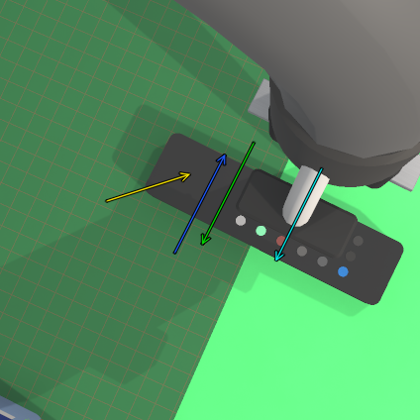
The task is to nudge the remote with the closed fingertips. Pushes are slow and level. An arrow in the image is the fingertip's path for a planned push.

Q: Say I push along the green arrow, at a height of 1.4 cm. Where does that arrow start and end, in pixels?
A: From [253, 142] to [202, 243]

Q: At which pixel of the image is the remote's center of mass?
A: [273, 219]

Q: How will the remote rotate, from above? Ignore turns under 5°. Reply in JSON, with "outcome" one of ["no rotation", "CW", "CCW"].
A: {"outcome": "CCW"}
